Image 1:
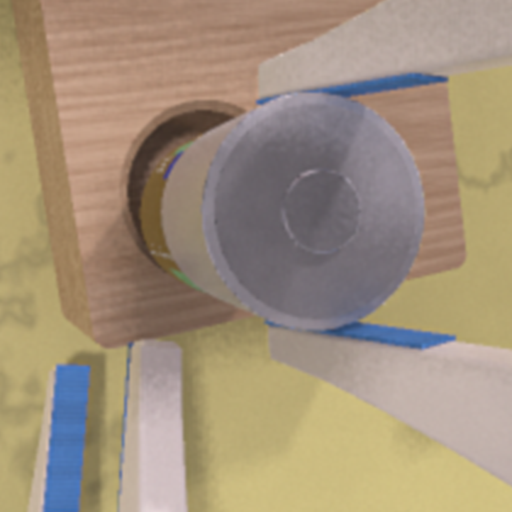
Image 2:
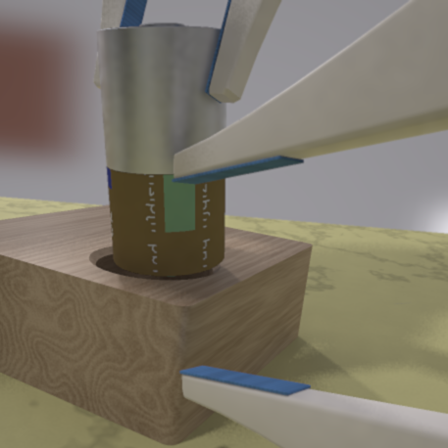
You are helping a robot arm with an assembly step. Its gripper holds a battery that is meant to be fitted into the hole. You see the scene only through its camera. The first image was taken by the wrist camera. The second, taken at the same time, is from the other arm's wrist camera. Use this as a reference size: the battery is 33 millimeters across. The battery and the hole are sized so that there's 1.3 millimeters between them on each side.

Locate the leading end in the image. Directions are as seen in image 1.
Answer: (217, 213)
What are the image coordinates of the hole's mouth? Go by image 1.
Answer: (211, 191)
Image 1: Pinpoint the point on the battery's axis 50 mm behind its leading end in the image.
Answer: (294, 211)
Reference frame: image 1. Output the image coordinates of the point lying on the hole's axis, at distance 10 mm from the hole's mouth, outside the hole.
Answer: (228, 191)
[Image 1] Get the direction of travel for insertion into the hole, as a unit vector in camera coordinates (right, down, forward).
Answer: [-0.44, -0.02, 0.90]
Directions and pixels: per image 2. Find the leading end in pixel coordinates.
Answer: (169, 256)
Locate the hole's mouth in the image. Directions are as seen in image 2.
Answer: (155, 260)
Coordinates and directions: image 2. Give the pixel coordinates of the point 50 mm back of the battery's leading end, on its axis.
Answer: (163, 76)
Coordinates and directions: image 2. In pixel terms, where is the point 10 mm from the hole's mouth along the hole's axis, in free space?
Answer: (157, 227)
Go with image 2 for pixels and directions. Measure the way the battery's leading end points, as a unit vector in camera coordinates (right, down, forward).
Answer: [0.01, 0.92, 0.38]
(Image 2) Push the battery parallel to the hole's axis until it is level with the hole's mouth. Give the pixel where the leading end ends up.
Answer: (168, 263)
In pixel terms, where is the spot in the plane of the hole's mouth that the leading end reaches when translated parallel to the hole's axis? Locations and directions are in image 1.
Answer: (214, 213)
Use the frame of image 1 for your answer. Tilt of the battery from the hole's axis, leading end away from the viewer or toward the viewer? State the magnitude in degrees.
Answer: away, 7 deg
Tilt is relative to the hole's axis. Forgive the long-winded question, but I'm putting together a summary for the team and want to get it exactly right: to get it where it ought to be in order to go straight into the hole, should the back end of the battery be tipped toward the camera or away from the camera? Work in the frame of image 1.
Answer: Away
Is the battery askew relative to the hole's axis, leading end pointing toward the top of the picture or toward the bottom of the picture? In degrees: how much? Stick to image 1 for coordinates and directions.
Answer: down, 1 deg
